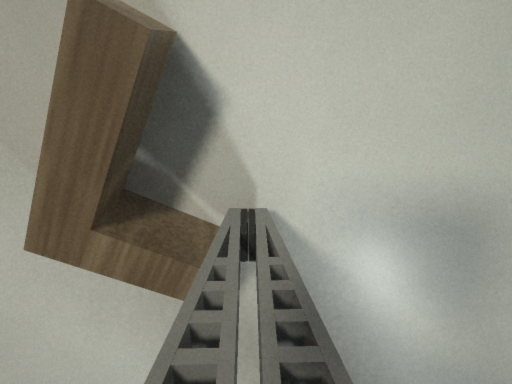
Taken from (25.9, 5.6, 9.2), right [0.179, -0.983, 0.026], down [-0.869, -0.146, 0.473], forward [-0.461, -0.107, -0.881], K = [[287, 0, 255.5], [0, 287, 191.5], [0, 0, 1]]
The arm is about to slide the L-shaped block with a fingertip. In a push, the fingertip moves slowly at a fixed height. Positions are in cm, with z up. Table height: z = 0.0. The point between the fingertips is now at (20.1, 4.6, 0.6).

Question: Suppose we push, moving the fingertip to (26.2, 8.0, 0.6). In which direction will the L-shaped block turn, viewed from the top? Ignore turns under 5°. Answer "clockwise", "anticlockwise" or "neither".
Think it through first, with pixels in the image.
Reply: The push goes from (248, 222) to (156, 4).
In the image, it goes mostly up.
The center of mass is at (121, 182). Projected to the push's height, it's at (130, 173).
The push's line passes right of the center of mass.
Pushing up, right of the center of mass, turns it counterclockwise.
Answer: anticlockwise

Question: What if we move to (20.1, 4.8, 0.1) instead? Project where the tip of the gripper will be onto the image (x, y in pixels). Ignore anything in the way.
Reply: (244, 216)
